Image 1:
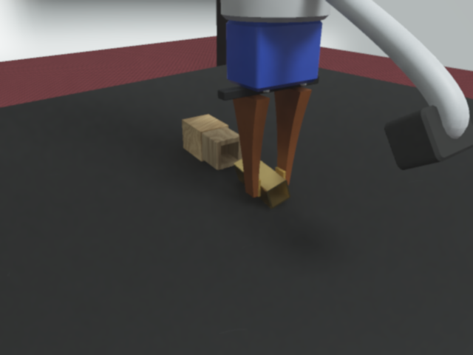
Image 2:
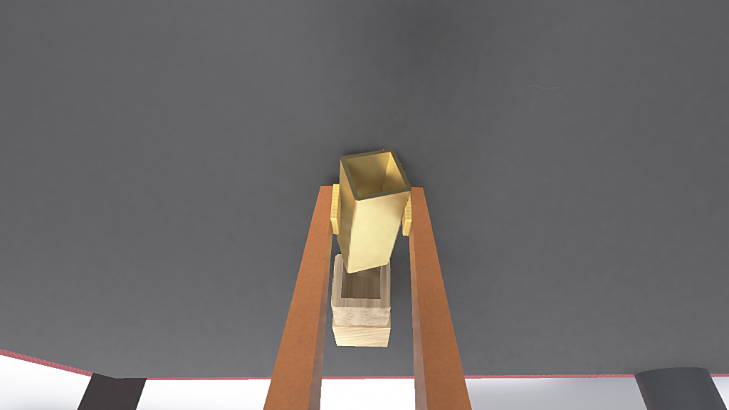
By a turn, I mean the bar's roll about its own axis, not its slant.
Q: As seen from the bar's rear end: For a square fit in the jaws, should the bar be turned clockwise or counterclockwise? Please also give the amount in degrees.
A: Clockwise, 18 degrees
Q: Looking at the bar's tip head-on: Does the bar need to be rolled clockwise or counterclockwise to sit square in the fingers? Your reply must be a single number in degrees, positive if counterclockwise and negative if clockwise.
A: +18
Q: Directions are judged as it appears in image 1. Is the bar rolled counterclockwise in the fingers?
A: Yes
